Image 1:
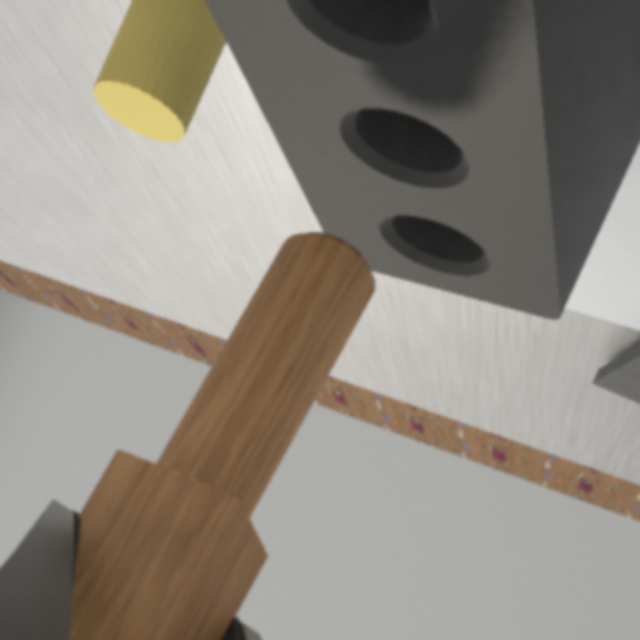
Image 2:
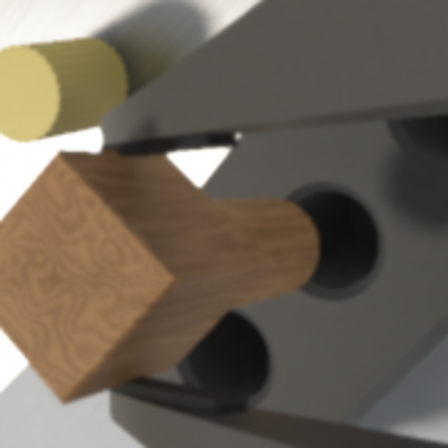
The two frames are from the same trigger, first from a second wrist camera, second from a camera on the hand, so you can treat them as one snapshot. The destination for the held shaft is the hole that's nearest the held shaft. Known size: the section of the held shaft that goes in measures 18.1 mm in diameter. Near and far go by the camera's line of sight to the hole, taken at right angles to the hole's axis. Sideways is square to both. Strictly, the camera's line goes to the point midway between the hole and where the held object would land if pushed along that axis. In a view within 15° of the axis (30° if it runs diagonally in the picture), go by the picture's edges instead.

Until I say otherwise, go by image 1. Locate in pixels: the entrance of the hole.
(403, 150)
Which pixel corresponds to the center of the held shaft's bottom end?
(333, 259)
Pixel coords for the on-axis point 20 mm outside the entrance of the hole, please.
(356, 254)
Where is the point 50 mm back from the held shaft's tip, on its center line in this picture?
(197, 501)
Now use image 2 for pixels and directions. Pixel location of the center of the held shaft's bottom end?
(273, 246)
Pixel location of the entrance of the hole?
(327, 241)
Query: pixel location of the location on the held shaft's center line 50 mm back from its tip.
(171, 261)
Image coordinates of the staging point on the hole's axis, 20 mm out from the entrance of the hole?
(283, 261)
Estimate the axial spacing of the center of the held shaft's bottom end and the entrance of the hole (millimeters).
22.8 mm
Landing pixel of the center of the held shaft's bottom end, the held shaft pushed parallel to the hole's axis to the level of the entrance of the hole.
(324, 224)
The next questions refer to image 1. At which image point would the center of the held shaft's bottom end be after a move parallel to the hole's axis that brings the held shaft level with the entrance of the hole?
(387, 140)
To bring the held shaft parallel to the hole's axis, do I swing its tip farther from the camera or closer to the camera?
closer
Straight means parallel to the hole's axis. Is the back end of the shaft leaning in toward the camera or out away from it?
toward
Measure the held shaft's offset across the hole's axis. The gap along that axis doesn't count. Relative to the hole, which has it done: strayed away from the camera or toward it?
toward
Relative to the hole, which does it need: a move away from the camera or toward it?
away
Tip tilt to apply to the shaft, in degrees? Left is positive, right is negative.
+4.6°
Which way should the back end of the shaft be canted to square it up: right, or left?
It should be canted right.
